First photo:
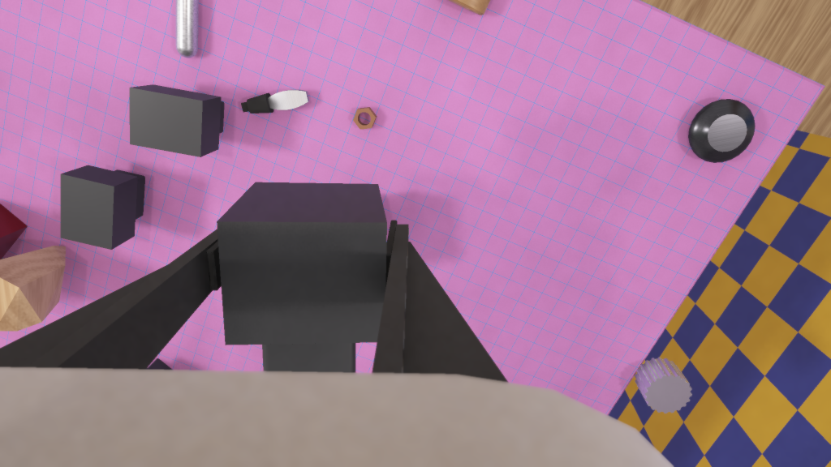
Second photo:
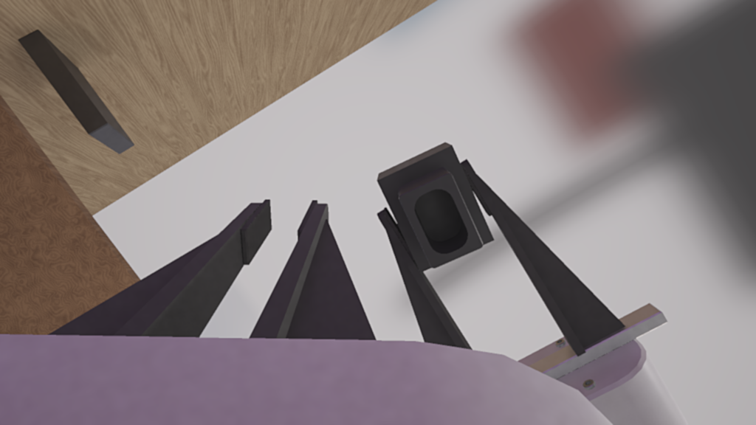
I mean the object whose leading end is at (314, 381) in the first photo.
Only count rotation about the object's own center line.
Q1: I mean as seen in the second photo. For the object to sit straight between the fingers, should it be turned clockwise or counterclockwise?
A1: Counterclockwise

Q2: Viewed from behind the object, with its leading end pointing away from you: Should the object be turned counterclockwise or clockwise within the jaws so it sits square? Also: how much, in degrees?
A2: 7 deg clockwise

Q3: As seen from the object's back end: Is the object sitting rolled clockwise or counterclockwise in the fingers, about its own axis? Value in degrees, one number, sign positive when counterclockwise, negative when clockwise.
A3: 7
